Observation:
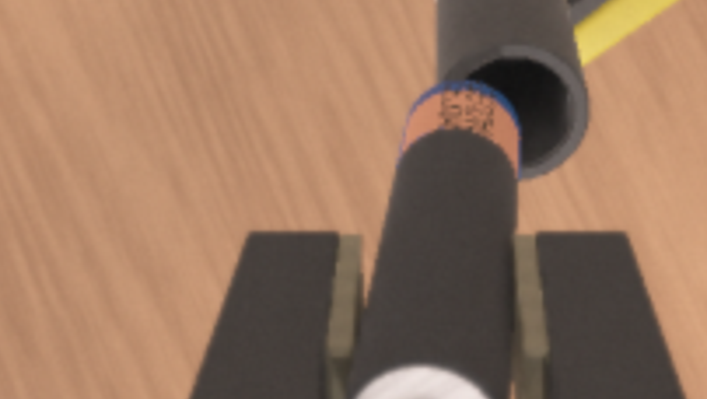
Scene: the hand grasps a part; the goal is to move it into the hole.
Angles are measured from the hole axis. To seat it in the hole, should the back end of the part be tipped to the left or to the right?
right
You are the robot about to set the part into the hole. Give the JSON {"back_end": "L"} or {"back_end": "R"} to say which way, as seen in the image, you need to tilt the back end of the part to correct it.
{"back_end": "R"}
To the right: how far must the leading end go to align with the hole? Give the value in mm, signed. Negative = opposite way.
5
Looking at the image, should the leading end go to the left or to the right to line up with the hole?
Right
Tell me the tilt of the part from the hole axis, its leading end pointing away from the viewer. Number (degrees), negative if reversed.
4
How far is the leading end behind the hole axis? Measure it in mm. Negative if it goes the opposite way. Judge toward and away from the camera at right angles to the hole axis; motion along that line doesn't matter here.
0
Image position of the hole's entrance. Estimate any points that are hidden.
(512, 113)
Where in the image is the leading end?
(462, 132)
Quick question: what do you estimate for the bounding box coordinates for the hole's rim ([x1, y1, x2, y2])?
[454, 58, 571, 166]
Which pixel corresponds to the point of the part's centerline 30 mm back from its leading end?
(439, 312)
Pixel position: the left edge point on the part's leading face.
(407, 134)
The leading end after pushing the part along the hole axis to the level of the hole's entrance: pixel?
(462, 111)
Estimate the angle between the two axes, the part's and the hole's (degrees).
5°
